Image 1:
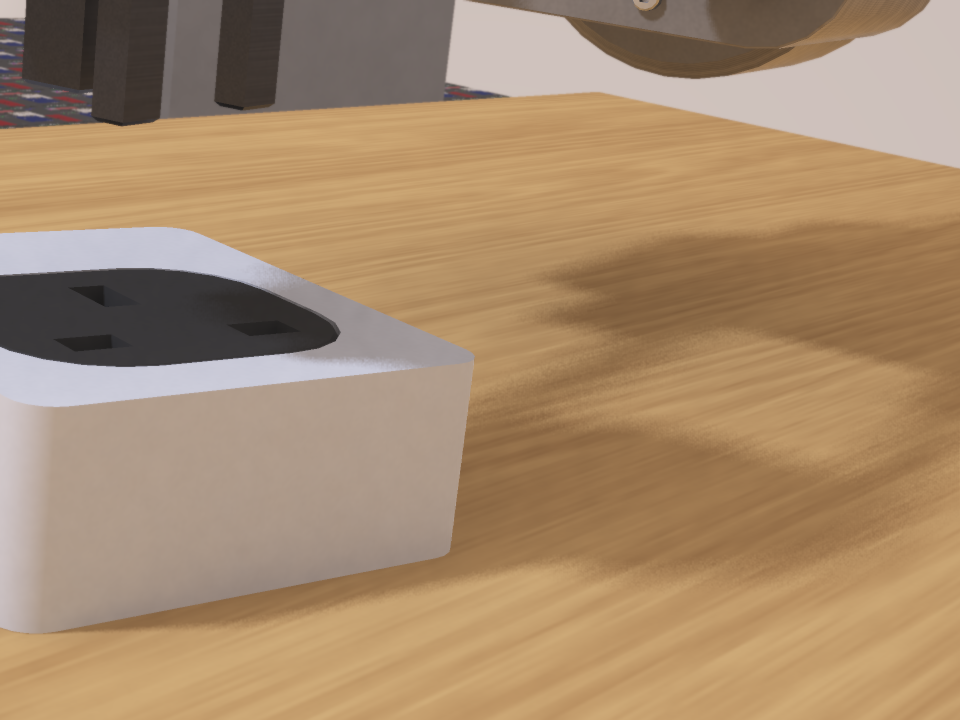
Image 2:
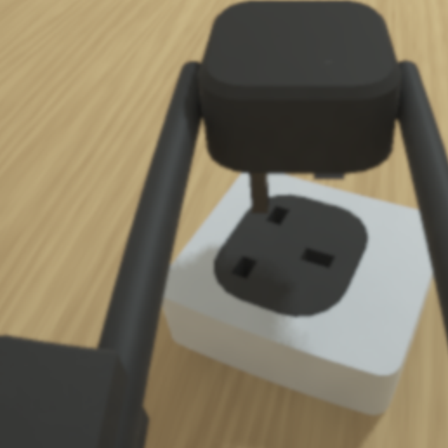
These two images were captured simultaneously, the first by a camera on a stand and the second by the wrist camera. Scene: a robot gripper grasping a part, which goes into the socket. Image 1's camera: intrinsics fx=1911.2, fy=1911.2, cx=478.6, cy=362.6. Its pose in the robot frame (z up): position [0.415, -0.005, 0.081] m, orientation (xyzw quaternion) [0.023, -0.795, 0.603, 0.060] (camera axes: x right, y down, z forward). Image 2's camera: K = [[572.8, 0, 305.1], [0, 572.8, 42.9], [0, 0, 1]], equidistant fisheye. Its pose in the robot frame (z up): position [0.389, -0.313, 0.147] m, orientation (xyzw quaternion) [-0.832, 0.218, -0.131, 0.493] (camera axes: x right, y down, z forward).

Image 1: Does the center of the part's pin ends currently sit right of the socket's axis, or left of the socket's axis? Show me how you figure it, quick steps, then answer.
Leading end at [116, 99], socket at [137, 312]
Gap along the axis ≈ 24.6 mm
Pushed straight in, it lands at [100, 314]
Its miss has a component of 36.7 px left
Scale that way ≈ 8.94 px/mm
Offset = 36.7 / 8.94 = 4.1 mm
Answer: left

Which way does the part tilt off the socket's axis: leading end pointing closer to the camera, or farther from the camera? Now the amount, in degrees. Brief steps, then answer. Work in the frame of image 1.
If it were straight, the part would be seen about 81° from end-on
It's seen about 81° from end-on
Its tail end leans 81 - 81 = 0°
Answer: 0°

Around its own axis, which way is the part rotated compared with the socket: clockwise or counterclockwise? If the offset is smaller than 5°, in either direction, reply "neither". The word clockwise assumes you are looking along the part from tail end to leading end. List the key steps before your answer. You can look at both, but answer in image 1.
Across its leading end, its midline runs from [33, 81] to [203, 117]
Matched to the socket, that would run from [65, 80] to [171, 118]
So it's rolled about 23° counterclockwise
Answer: counterclockwise

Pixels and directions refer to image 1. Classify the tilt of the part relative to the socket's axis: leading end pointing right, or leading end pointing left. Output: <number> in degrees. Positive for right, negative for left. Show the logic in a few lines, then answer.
Leading end at [116, 99]
10 mm back along its center line: [122, 7]
If it were straight, that would be at [122, 7]
The difference has a component of 0.2 px left
At about 9.42 px/mm, that's 0.2 / 9.42 = 0.0 mm
Its tail end leans asin(0.0 / 10) = 0° that way
Answer: 0

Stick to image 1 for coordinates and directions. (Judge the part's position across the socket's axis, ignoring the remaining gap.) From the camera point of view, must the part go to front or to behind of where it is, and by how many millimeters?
To behind, 2.1 mm

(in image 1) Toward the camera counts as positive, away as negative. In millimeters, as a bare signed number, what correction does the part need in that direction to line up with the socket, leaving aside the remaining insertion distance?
-2.1
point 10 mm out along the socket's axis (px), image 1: [144, 227]
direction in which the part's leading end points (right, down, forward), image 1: [-0.12, 0.96, 0.27]
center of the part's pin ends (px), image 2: [299, 175]
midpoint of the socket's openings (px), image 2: [292, 250]
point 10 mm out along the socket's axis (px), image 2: [292, 226]
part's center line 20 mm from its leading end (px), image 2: [299, 113]
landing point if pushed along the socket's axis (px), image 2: [299, 239]
